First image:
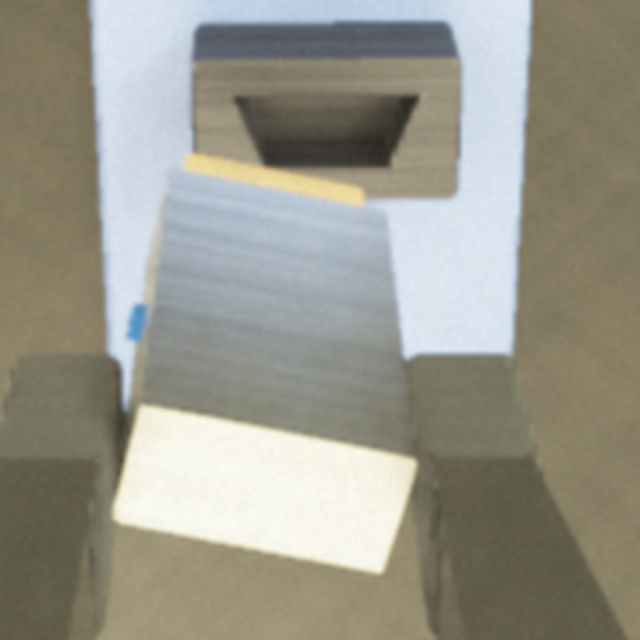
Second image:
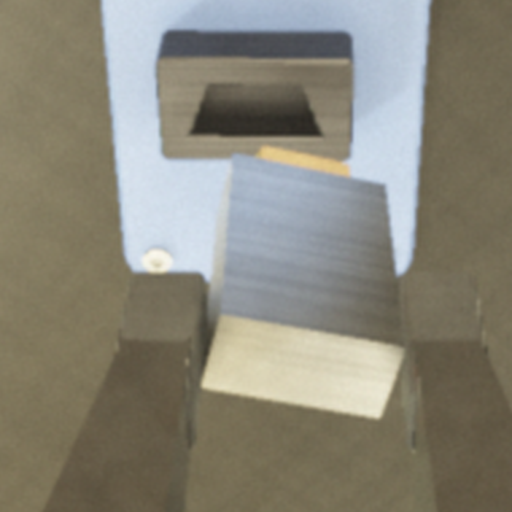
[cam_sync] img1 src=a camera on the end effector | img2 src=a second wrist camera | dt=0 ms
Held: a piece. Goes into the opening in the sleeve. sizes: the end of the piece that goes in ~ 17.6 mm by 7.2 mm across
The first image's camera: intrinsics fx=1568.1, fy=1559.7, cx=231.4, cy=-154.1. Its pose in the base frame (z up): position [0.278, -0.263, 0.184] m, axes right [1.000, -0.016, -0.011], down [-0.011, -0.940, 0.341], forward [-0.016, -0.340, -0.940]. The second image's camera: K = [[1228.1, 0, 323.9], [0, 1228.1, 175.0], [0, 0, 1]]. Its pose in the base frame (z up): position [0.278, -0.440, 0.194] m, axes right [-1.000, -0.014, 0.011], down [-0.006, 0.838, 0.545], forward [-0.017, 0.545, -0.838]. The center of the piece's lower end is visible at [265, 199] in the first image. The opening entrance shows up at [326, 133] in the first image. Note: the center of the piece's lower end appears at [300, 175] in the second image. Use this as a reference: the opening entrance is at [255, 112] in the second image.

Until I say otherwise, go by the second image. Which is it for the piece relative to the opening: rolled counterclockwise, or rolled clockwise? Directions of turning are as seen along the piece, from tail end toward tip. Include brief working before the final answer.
Across its tip, its midline runs from [242, 163] to [357, 186]
Matched to the opening, that would run from [240, 175] to [359, 175]
So it's rolled about 14° clockwise
Answer: Clockwise
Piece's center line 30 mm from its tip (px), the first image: [264, 407]
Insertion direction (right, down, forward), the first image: [0.01, -0.34, 0.94]
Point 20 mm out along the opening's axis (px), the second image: [250, 187]
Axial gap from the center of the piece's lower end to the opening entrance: 14.8 mm
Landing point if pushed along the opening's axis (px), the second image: [300, 120]
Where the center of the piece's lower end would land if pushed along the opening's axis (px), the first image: [264, 123]
